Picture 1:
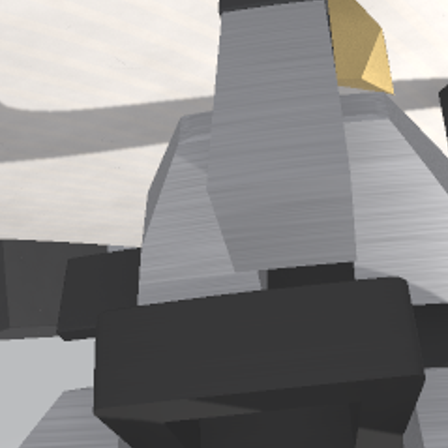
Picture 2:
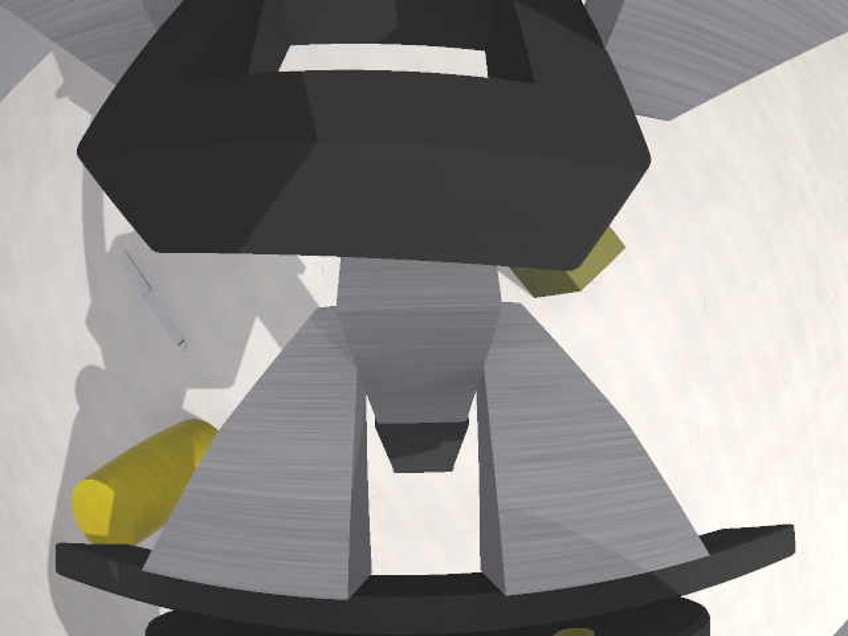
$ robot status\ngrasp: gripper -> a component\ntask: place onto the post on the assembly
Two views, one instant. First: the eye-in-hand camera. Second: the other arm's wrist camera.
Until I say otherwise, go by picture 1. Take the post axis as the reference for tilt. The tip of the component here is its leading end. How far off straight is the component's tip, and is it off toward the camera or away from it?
5.7°, toward the camera
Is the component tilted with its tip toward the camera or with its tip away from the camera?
It's tilted 5.7° with its tip toward the camera.
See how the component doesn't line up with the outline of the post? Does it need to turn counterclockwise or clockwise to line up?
counterclockwise
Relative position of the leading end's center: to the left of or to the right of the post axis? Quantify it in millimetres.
3.7 mm left
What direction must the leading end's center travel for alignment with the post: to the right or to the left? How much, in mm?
3.7 mm right
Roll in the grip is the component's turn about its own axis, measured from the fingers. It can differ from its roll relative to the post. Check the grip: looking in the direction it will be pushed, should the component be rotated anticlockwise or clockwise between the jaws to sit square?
It should be rotated clockwise between the jaws.
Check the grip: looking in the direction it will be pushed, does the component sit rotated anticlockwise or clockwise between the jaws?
It sits rotated anticlockwise between the jaws.
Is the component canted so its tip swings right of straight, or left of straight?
Left
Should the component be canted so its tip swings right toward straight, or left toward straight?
Right
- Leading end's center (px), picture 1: (263, 355)
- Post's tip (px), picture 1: (287, 226)
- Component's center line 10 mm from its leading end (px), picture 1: (269, 425)
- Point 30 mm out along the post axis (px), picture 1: (292, 404)
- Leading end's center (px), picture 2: (375, 102)
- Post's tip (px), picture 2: (417, 242)
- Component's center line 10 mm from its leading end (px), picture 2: (372, 13)
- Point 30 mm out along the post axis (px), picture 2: (413, 29)
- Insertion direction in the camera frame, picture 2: [0.00, 0.48, 0.88]
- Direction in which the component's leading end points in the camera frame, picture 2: [-0.05, 0.39, 0.92]
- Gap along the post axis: 22.3 mm
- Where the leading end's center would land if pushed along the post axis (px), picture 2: (389, 244)
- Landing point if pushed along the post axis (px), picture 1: (263, 230)
